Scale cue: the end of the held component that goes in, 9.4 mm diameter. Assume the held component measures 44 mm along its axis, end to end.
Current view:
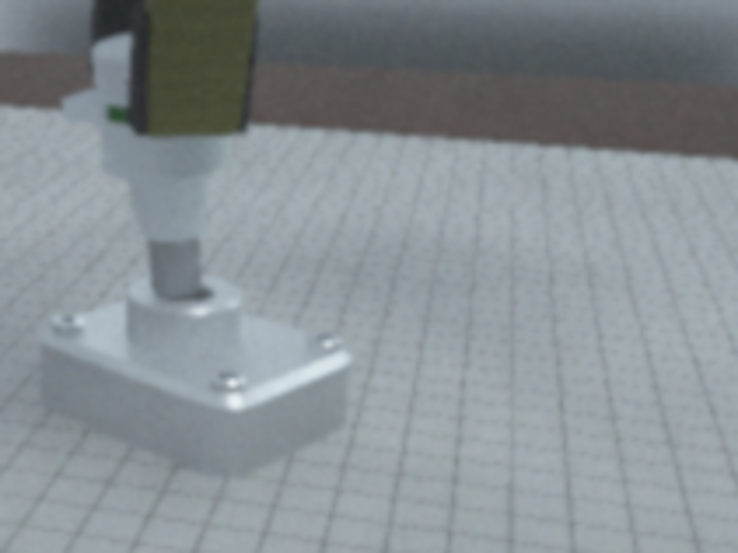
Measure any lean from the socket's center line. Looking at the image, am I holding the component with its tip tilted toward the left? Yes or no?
No
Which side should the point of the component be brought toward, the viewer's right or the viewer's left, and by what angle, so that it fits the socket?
The viewer's left, 6°
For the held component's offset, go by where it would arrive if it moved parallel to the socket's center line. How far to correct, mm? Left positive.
-1.4 mm
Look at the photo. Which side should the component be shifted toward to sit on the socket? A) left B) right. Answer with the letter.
B
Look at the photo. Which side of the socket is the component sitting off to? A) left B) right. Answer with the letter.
A
